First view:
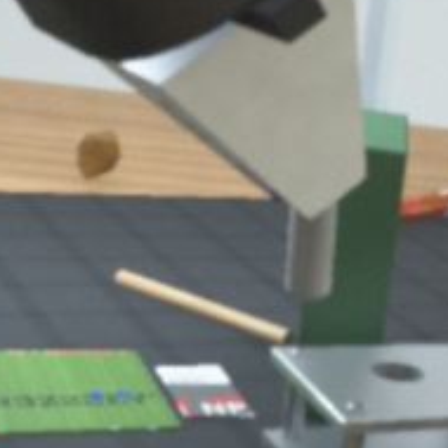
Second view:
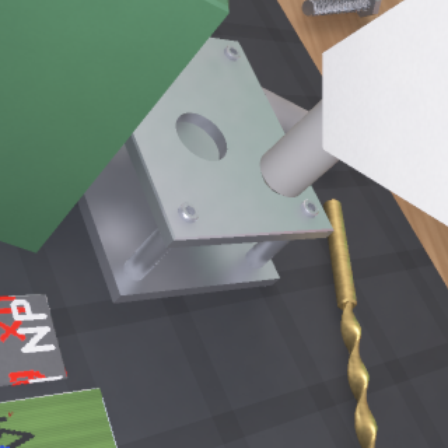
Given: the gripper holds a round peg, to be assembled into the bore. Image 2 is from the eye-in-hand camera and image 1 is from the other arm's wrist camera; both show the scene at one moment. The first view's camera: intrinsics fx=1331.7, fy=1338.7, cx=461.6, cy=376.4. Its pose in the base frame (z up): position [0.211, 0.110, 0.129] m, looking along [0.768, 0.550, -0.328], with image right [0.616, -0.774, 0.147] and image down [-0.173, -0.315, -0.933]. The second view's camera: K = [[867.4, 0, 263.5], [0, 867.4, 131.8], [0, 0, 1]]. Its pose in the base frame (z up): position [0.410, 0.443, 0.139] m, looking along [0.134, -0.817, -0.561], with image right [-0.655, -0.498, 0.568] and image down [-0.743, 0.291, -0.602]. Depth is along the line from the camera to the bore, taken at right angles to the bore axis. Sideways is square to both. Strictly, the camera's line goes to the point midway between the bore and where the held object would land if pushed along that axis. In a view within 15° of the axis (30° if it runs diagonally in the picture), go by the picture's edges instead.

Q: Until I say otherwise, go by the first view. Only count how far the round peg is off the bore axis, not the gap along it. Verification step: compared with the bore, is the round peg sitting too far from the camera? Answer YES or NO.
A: NO
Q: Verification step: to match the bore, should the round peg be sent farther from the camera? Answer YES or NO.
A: YES
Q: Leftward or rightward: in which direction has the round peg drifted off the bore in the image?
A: Leftward
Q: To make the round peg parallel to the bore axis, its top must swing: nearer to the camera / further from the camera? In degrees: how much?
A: 1.0 degrees further
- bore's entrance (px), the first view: (397, 371)
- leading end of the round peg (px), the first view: (307, 296)
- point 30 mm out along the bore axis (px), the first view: (415, 249)
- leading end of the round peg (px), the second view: (276, 179)
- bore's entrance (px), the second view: (201, 136)
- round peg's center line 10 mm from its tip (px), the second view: (308, 150)
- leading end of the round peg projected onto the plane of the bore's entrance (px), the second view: (226, 228)
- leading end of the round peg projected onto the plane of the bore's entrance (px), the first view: (299, 367)
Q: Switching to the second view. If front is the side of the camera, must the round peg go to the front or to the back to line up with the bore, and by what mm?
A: To the back, 16.6 mm.
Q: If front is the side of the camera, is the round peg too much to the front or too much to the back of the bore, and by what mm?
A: Too much to the front, 16.6 mm.
